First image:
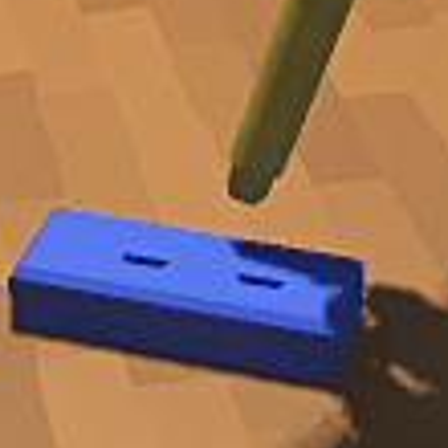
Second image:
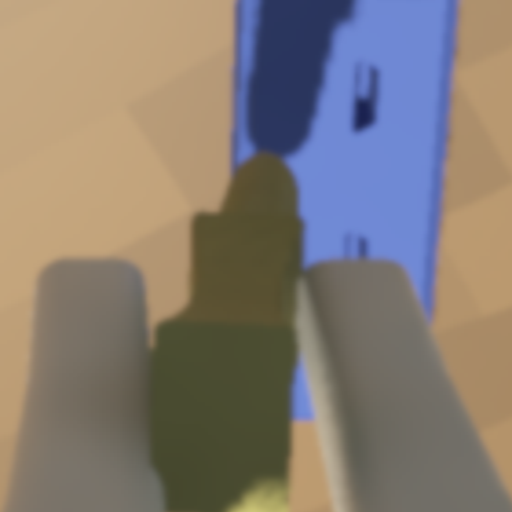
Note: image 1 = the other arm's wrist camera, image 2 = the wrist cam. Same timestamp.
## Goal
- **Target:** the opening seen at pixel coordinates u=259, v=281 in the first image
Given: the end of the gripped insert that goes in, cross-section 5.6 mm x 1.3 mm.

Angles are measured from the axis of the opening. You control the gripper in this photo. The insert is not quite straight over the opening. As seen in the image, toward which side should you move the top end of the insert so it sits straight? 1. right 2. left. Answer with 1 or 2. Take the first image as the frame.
2
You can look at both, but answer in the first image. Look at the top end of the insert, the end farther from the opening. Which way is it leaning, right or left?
Right
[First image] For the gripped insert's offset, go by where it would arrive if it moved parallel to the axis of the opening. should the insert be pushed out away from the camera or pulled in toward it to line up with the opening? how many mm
pulled in toward the camera, 9.2 mm
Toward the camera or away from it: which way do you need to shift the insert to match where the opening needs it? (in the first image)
Toward
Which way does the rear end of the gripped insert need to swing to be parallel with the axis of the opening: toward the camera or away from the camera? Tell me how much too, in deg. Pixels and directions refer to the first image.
toward, 4 degrees
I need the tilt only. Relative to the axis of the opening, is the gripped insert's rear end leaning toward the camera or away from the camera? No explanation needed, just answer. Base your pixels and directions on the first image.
away
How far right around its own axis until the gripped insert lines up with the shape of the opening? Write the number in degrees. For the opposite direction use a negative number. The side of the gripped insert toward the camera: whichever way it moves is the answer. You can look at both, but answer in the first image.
1
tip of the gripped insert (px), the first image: (241, 200)
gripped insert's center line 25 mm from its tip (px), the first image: (308, 26)
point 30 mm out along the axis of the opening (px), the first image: (270, 66)
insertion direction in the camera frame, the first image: [0.00, 0.80, 0.60]
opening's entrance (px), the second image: (366, 97)
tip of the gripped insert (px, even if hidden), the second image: (265, 186)
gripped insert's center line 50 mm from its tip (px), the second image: (234, 351)
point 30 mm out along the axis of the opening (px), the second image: (423, 277)
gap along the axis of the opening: 5.9 mm
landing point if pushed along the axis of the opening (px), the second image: (259, 154)
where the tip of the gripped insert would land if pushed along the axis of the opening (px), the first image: (239, 239)
